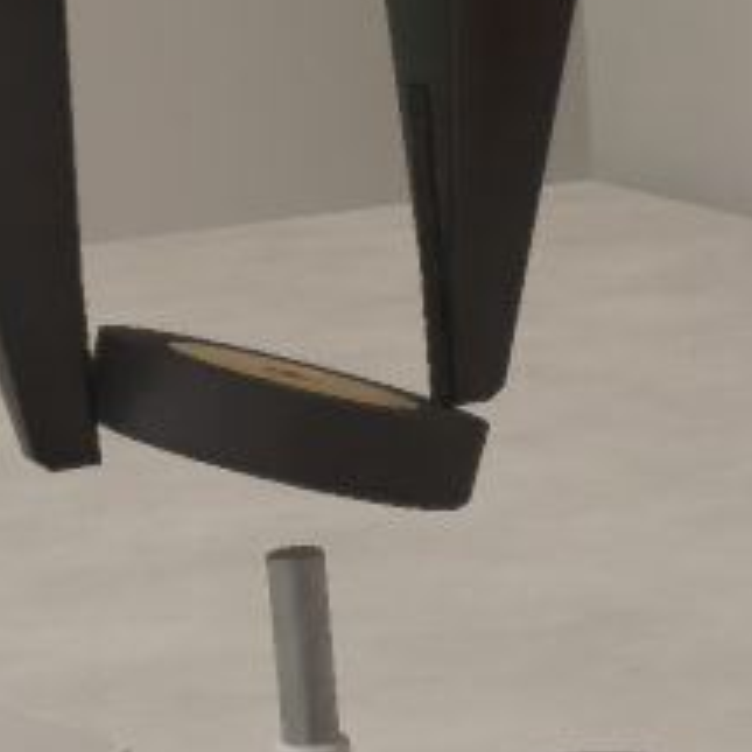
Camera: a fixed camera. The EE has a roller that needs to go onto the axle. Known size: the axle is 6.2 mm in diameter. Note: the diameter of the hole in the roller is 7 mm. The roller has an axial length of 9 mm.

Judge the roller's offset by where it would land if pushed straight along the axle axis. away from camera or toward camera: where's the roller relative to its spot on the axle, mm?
away from camera, 10.4 mm
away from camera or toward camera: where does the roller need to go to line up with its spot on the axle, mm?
toward camera, 10.4 mm
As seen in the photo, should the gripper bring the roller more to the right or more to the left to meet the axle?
It should bring it more to the right.
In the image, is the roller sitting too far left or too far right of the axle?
Left
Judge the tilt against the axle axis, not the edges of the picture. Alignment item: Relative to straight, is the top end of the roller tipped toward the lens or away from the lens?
The top end is tipped 5° away from the lens.
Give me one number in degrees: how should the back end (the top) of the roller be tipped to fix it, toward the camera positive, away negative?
+5°
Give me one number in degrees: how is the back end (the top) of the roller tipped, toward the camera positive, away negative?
-5°
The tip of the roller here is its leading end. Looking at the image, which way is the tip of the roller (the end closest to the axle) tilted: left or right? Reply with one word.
left
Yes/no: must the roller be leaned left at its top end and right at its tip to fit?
yes
